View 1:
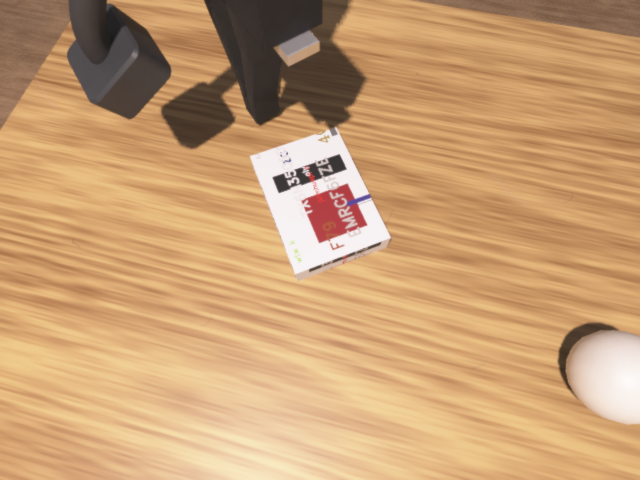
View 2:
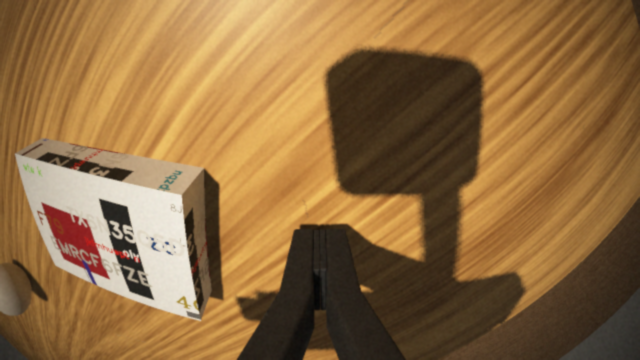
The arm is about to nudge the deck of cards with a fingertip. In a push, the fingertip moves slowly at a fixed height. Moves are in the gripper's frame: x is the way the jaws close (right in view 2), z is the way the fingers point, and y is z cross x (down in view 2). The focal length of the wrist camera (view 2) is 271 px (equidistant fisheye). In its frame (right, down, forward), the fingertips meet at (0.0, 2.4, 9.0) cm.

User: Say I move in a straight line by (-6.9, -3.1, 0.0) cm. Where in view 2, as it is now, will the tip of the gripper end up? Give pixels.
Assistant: (119, 171)

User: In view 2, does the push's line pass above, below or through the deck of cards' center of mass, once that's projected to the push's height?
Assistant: Above it

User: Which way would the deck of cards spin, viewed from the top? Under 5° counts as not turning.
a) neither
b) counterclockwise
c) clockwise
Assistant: b

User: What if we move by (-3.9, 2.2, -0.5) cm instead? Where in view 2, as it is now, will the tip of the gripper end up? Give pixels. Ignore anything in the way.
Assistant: (221, 296)

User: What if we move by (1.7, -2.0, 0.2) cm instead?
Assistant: (372, 198)
